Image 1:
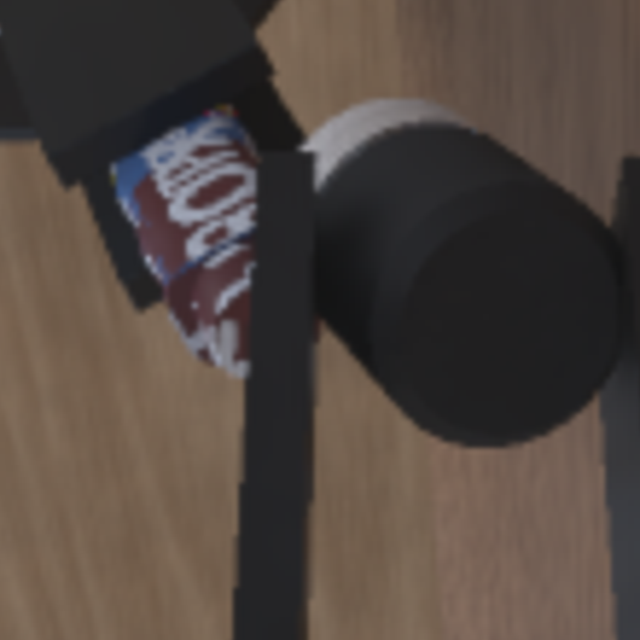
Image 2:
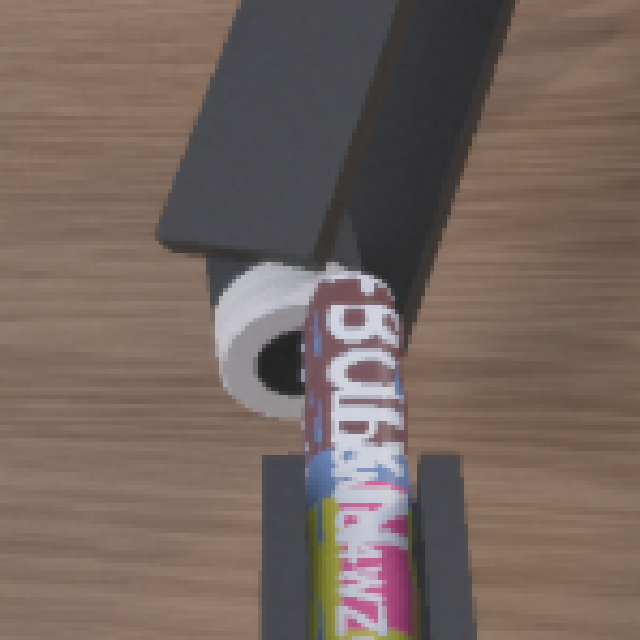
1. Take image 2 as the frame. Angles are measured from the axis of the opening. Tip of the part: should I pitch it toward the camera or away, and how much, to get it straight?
Away, 4°
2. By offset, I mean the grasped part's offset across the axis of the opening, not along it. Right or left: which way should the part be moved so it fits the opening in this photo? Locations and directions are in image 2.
left
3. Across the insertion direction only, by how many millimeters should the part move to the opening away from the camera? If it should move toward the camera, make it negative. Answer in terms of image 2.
+10.4 mm
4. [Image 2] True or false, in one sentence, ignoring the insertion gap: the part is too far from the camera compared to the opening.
False, it is not too far from the camera.
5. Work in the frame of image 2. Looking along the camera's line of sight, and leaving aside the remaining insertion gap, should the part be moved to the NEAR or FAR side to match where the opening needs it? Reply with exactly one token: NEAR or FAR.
FAR
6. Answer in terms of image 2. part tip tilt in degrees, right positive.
7
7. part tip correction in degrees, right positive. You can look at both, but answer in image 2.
-7
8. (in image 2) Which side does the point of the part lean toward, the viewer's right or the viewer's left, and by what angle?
The viewer's right, 7°
